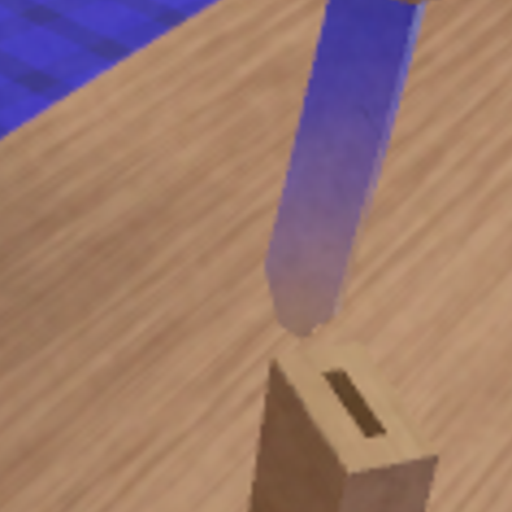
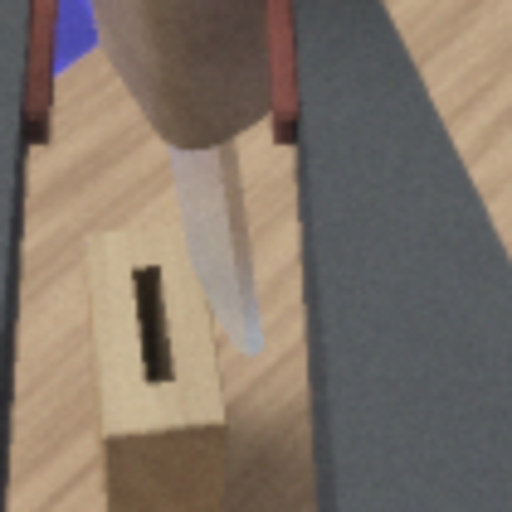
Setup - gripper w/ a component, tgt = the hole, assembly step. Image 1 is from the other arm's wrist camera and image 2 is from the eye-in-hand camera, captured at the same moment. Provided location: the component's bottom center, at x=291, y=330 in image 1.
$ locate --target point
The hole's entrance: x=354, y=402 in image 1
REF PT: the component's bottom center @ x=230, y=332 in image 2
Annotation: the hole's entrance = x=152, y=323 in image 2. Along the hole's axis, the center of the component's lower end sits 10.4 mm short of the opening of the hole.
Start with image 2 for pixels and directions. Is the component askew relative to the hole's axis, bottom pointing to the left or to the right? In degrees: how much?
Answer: 6 degrees right

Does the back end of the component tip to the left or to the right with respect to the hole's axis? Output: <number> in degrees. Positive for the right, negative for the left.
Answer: -6
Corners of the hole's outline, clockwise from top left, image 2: x=131, y=268, x=159, y=265, x=175, y=381, x=145, y=384

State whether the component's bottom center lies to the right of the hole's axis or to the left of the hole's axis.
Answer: Right

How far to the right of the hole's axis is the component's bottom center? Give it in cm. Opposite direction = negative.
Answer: 1.02
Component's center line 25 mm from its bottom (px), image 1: x=327, y=193
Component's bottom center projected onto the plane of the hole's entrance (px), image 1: x=283, y=382
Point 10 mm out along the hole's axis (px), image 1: x=363, y=352
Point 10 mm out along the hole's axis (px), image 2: x=152, y=287

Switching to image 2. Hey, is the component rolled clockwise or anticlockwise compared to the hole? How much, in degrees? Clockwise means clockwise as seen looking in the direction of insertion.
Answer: 22 degrees anticlockwise

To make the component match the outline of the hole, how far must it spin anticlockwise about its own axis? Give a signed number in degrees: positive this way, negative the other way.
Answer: -22
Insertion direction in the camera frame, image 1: [-0.01, 0.71, 0.71]
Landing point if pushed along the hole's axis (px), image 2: x=228, y=368

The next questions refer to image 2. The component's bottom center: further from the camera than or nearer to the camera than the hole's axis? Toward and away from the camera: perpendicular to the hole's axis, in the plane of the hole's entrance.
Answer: Nearer

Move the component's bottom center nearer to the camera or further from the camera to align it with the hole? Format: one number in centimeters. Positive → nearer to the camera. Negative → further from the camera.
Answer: -0.57
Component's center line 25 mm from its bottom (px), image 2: x=215, y=237
